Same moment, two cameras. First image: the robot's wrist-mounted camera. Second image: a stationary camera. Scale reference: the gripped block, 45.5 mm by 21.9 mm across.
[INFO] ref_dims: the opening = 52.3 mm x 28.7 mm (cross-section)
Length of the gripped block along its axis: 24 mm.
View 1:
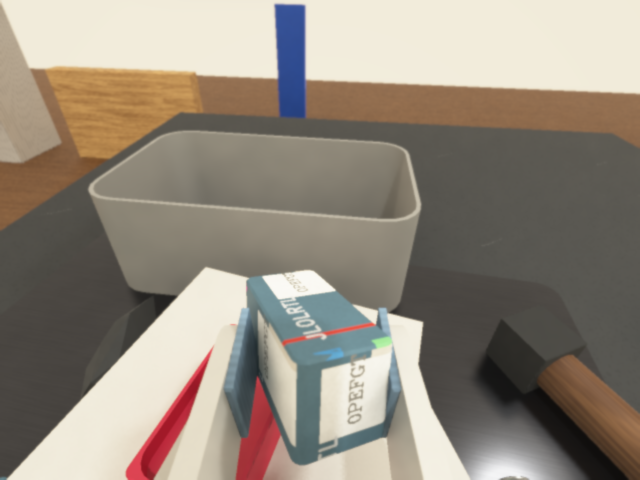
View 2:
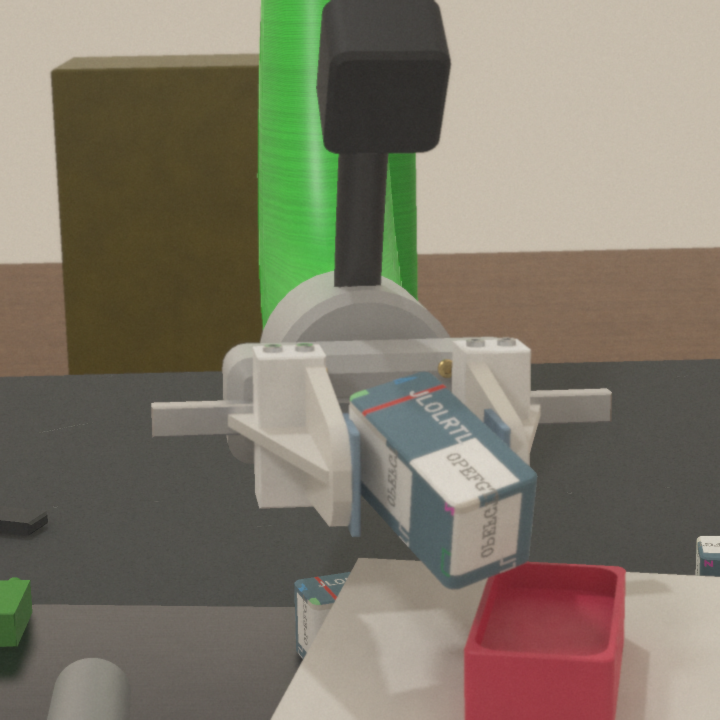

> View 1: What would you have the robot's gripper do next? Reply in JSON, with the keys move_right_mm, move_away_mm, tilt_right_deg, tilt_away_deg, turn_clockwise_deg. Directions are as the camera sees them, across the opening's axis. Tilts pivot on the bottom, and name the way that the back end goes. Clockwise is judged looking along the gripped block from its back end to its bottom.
{"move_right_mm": -22.0, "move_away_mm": 13.3, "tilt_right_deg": -6, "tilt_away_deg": -20, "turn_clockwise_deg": 41}

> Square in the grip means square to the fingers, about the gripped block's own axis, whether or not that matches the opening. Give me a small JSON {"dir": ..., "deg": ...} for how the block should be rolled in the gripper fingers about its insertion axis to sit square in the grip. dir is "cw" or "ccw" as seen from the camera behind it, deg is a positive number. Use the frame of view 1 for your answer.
{"dir": "cw", "deg": 23}

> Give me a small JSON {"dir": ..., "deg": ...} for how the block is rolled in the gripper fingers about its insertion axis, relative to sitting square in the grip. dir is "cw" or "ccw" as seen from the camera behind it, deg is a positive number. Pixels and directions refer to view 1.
{"dir": "ccw", "deg": 23}

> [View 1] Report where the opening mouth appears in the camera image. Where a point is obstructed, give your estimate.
x=228, y=399

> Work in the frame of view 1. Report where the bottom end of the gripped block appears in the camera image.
x=305, y=385

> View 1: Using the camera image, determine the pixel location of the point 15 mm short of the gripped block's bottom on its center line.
x=306, y=335

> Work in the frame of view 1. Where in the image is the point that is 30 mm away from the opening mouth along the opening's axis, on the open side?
x=213, y=338

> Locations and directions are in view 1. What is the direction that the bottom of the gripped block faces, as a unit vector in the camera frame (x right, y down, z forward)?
[-0.03, 0.97, 0.26]

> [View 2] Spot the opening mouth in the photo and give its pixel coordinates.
x=549, y=606

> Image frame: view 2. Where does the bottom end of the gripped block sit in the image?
x=436, y=518

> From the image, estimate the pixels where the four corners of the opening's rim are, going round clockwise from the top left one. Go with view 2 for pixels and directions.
x=499, y=562, x=619, y=568, x=607, y=657, x=471, y=649

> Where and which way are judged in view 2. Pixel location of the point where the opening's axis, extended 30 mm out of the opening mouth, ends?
x=550, y=480

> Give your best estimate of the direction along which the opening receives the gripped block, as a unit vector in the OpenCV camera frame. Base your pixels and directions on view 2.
[0.02, 0.97, 0.25]

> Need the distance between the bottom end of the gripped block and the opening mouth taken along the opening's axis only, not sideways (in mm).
20 mm

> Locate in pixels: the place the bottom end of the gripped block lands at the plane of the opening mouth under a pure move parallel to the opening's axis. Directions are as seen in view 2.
x=436, y=601

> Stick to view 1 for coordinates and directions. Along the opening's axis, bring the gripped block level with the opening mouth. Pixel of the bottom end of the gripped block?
x=305, y=423

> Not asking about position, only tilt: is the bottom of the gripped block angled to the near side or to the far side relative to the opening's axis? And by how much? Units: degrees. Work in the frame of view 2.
far side, 21 degrees

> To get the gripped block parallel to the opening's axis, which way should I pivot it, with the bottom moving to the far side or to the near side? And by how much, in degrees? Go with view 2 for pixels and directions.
near side, 21 degrees
